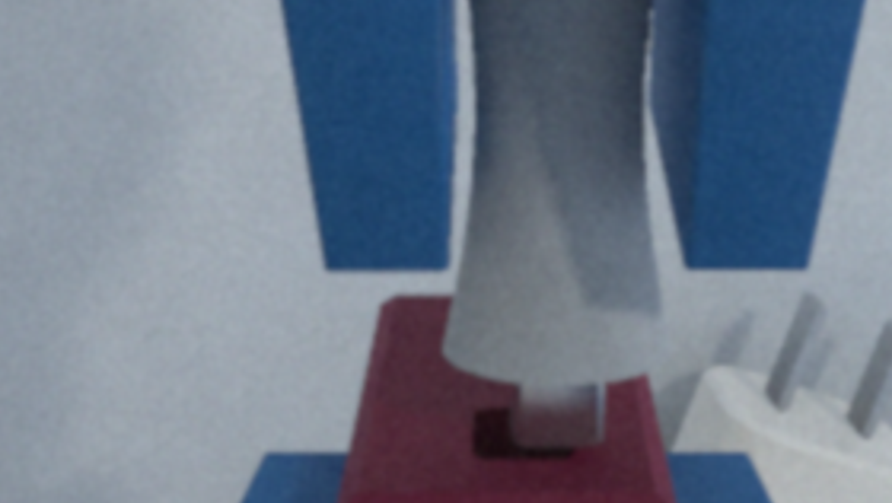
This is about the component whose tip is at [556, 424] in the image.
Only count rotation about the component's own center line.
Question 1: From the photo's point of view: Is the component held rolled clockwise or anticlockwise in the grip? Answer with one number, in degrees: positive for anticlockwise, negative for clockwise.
0
